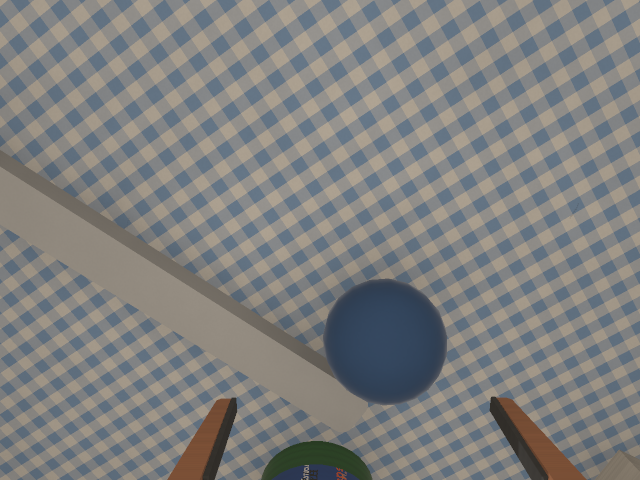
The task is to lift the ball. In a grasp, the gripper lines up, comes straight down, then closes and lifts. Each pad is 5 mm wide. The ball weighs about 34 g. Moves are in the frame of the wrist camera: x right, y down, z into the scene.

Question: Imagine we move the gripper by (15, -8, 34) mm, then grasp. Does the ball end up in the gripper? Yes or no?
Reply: Yes

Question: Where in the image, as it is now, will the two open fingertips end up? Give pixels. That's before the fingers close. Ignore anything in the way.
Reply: (295, 346) and (492, 344)

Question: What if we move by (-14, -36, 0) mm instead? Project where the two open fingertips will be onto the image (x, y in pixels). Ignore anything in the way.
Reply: (189, 283) and (441, 281)

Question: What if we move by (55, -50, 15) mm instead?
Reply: (409, 237) and (637, 235)

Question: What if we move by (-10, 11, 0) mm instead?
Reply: (203, 440) and (455, 440)

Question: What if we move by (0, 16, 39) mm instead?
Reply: (257, 404) and (448, 403)

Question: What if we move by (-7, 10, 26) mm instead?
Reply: (233, 403) and (440, 402)

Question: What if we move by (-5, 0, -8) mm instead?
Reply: (213, 415) and (483, 414)
